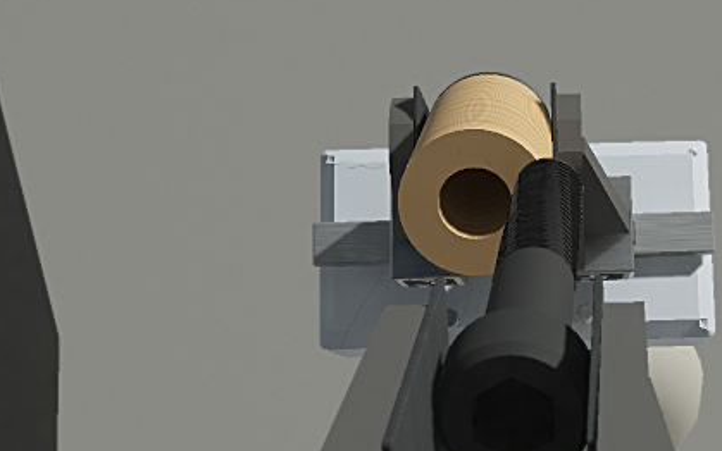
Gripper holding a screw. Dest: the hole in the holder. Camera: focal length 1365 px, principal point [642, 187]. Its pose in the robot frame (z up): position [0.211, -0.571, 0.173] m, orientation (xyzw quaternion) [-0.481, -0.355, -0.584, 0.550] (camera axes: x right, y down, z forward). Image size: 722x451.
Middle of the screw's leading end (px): [548, 188]
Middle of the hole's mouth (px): [475, 203]
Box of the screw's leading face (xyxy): [515, 157, 582, 220]
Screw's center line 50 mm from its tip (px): [525, 340]
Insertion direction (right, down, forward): [-0.06, -0.26, 0.96]
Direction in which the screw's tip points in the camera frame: [-0.01, -0.32, 0.95]
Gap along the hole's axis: 4.0 mm
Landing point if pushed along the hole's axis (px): [549, 181]
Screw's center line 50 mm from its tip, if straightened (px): [545, 312]
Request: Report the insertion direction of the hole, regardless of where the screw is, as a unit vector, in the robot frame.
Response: [-0.10, 0.96, 0.25]
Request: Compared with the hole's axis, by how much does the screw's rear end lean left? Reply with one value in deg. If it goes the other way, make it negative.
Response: 2
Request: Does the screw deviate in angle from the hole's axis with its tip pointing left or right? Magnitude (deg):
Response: Right, 2°
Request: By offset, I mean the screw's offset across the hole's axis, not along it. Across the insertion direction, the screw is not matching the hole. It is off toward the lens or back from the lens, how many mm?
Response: Toward the lens, 4.6 mm.
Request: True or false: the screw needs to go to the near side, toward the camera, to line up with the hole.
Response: False
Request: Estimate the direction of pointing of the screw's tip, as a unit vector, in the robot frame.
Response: [-0.16, 0.94, 0.29]
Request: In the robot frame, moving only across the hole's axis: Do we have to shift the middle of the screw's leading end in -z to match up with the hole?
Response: Yes
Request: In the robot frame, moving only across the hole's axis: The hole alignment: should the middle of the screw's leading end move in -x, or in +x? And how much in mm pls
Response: +x, 2.4 mm
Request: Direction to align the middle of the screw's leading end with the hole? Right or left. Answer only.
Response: Left
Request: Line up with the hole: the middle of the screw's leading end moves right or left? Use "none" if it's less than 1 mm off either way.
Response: Left
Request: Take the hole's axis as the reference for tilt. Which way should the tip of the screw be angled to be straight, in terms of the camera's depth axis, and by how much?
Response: Away from the camera, 4°
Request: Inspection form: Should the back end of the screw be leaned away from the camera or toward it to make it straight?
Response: The back end should be leaned 4° toward the camera.
